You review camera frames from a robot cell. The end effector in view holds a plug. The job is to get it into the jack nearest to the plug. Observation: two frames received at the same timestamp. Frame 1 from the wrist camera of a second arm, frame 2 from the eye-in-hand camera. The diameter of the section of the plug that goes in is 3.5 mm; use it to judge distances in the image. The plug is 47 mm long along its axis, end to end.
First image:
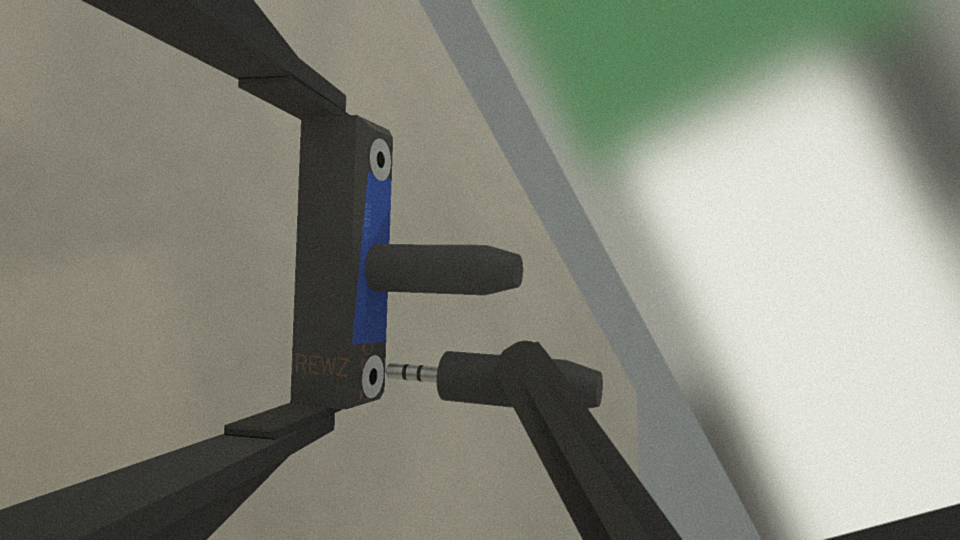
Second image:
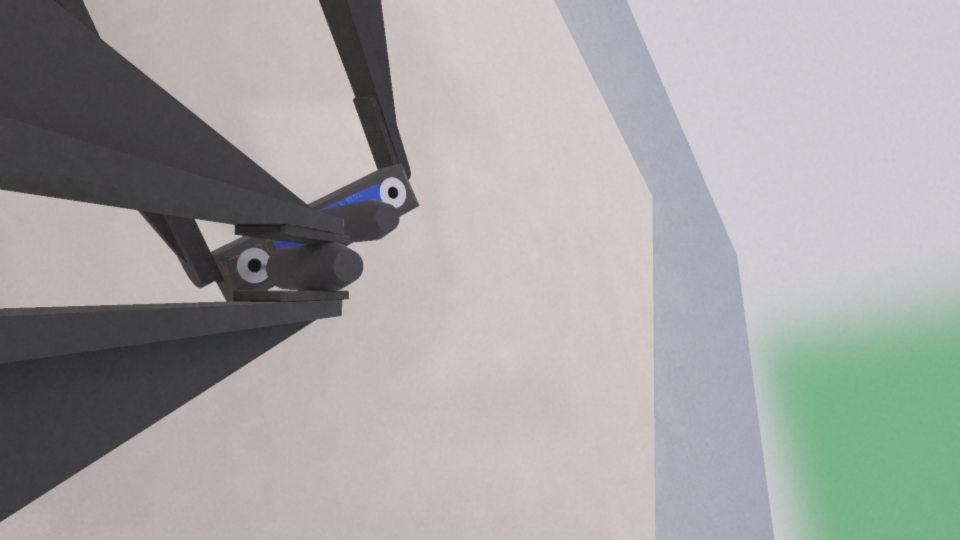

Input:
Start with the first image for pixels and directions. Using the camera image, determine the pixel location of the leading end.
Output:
(388, 370)
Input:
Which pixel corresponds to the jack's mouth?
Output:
(373, 376)
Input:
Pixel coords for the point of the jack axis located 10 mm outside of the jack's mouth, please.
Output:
(414, 380)
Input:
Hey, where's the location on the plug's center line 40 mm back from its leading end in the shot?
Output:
(566, 386)
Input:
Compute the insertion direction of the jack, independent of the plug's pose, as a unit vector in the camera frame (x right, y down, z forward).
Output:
[-0.93, -0.02, 0.36]
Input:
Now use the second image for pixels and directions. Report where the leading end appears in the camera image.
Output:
(266, 269)
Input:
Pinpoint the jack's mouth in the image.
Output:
(254, 265)
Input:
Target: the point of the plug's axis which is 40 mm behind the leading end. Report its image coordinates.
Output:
(334, 266)
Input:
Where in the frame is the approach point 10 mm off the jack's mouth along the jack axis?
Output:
(268, 264)
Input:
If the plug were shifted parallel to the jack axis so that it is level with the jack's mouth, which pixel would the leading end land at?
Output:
(262, 269)
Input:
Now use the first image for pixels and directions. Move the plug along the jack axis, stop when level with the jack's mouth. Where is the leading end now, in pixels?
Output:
(377, 369)
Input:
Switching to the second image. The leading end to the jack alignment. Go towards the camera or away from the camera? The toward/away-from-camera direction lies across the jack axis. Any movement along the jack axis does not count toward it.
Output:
towards
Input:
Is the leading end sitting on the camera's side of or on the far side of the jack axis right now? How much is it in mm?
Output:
far side, 2.0 mm
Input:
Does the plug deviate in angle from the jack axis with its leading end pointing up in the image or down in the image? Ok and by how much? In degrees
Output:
0°
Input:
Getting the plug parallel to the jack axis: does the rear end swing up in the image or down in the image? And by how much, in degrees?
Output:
0°
